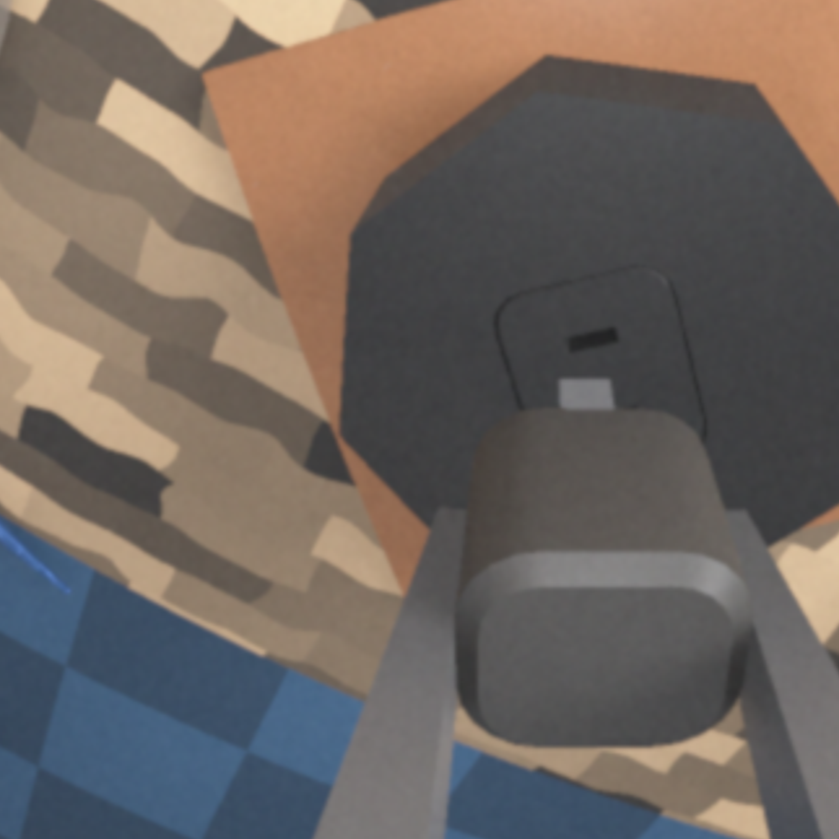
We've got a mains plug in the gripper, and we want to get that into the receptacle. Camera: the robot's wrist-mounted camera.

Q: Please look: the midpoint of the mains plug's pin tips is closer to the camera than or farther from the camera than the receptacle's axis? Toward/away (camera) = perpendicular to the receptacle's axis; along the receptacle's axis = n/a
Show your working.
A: Leading end at (582, 427), receptacle at (603, 379)
Gap along the axis ≈ 10.6 mm
Pushed straight in, it lands at (583, 388)
Its miss has a component of 8.8 px farther from the camera
Scale that way ≈ 6.31 px/mm
Offset = 8.8 / 6.31 = 1.4 mm
Answer: farther

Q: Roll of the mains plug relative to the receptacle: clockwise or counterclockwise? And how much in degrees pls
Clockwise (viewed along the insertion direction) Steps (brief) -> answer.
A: Across its leading end, its midline runs from (558, 427) to (607, 428)
Matched to the receptacle, that would run from (559, 433) to (606, 422)
So it's rolled about 16° clockwise
Answer: 16° clockwise

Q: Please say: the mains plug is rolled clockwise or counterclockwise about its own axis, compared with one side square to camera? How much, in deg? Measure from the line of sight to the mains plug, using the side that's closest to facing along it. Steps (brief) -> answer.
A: Across its leading end, its midline runs from (558, 427) to (607, 428)
Square to the camera, that would run from (558, 430) to (607, 425)
So it's rolled about 7° clockwise
Answer: 7° clockwise

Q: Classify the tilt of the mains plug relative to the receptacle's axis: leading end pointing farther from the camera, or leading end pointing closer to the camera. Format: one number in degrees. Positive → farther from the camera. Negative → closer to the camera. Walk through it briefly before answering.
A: If it were straight, the mains plug would be seen about 31° from end-on
It's seen about 27° from end-on
Its tail end leans 31 - 27 = 4° closer to the camera, so its leading end points farther from the camera
Answer: 4

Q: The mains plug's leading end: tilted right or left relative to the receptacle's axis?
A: left

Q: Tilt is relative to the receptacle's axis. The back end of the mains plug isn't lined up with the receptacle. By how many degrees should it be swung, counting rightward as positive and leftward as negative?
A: -3°
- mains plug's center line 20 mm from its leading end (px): (589, 506)
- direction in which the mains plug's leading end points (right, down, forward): [0.00, -0.22, 0.98]
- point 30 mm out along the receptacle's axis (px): (605, 504)
